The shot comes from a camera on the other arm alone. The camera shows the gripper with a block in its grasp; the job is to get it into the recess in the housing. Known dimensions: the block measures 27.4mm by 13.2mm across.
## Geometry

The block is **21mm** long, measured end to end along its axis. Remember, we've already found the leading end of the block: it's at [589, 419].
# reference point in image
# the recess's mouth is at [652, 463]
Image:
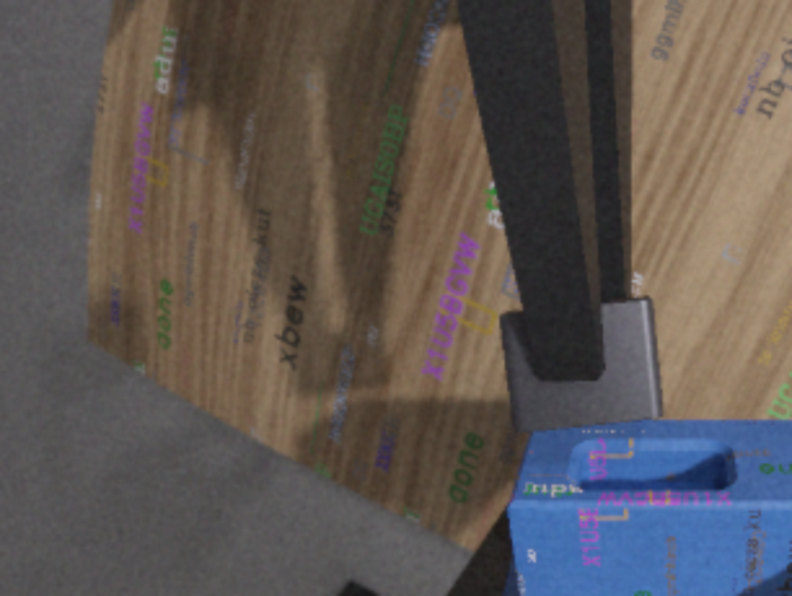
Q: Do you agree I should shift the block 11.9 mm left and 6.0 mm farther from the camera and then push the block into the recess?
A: No. That move goes the wrong way. Swing the block's back end 4.3° right and 17.6° closer to the camera, pivoting on its leading end. Turn it 5.2° clockwise, as seen from its back end. Shift the block 11.9 mm right and 6.0 mm farther from the camera. Then guide it straight in.

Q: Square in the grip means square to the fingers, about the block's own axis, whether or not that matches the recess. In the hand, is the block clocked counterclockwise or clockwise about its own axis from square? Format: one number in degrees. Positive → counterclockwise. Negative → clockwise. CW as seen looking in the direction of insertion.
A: 16.2
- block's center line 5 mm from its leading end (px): [586, 392]
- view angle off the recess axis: 57.4°
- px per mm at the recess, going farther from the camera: 2.7
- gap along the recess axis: 14.1 mm
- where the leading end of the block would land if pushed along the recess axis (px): [592, 482]
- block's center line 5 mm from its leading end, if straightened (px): [587, 394]
